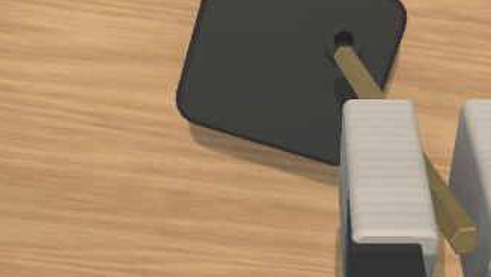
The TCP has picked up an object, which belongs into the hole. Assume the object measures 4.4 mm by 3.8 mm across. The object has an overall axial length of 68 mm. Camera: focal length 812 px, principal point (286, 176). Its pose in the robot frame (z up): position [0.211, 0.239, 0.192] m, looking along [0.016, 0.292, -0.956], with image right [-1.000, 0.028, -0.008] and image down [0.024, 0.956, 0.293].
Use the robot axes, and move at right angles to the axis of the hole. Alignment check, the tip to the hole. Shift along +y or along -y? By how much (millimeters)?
1.5 mm -y

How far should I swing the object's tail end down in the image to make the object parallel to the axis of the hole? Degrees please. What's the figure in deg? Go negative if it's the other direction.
-11.3

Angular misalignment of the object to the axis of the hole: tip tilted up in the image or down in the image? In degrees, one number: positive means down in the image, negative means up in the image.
-11.3

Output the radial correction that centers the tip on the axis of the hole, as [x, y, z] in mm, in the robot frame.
[-0.6, -1.5, 0.0]

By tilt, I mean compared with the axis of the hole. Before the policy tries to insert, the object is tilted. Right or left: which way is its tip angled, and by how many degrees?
Left, 9.8 degrees

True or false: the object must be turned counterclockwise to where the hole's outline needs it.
False

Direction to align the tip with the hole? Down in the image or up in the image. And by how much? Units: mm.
1.5 mm up

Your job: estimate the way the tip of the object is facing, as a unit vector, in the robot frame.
[0.17, -0.20, -0.97]
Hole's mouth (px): (344, 40)
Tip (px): (344, 55)
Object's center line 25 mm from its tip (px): (377, 106)
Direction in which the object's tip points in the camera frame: [-0.16, -0.47, 0.87]
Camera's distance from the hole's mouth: 17.1 cm

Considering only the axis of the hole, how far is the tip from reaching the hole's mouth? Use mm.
Can't tell exactly when looking along the axis: about 0 to 15 mm. A side view would help.
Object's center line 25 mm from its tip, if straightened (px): (353, 78)
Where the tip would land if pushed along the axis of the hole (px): (341, 48)
